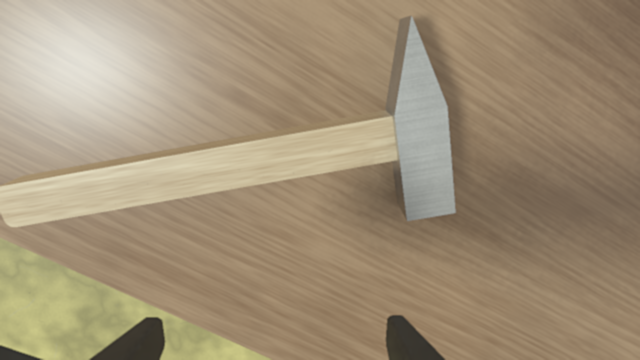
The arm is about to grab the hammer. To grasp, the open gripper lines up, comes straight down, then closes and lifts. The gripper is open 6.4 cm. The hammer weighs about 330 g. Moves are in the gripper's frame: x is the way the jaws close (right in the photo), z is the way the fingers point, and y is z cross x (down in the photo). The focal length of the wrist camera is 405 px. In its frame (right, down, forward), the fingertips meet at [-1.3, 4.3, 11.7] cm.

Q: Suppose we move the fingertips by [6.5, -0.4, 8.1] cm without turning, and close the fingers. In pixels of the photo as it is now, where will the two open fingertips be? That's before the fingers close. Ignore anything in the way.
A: [359, 210] and [491, 210]

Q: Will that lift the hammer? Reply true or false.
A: true
